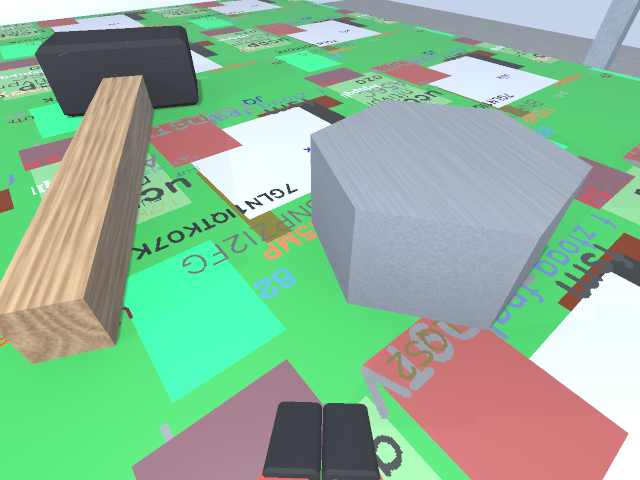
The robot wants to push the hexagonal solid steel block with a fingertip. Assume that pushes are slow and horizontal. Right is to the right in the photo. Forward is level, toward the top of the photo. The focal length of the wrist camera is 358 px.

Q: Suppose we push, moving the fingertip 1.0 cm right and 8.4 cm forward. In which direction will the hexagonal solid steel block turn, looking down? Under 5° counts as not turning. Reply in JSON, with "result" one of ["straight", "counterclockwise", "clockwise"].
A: {"result": "clockwise"}

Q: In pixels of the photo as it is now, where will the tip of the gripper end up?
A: (348, 199)

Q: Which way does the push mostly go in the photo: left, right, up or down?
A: up

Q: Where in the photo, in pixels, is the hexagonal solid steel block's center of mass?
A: (429, 198)

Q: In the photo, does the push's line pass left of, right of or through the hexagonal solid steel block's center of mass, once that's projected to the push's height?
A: Left of it
